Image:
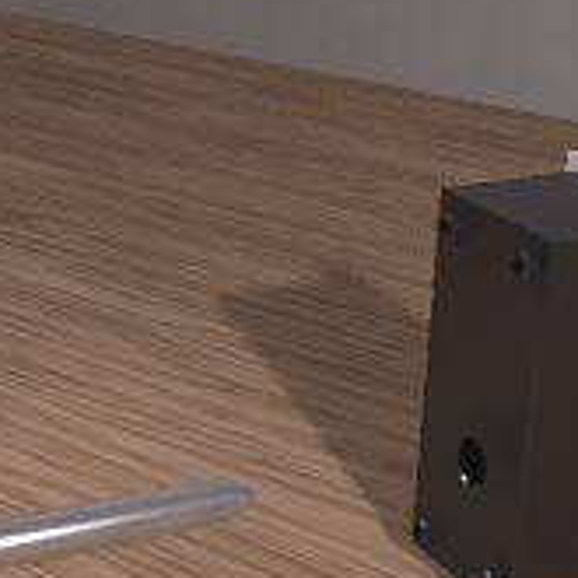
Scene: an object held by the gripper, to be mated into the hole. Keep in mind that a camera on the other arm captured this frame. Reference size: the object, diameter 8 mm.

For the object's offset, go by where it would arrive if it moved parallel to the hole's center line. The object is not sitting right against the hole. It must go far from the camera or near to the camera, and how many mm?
Near to the camera, by 4 mm.

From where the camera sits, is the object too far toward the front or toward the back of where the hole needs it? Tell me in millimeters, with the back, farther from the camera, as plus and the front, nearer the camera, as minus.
+4 mm

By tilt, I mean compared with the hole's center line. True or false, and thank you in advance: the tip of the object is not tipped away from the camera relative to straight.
True

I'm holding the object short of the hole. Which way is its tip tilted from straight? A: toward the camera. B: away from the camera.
A

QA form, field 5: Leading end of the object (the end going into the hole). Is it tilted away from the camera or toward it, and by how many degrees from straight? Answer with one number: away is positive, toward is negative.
-13°

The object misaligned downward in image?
No

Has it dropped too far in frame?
No

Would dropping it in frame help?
Yes
